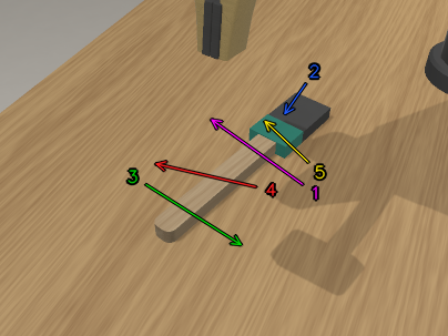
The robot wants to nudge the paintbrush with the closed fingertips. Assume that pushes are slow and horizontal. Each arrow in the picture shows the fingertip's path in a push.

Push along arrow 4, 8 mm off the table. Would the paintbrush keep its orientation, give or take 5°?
No
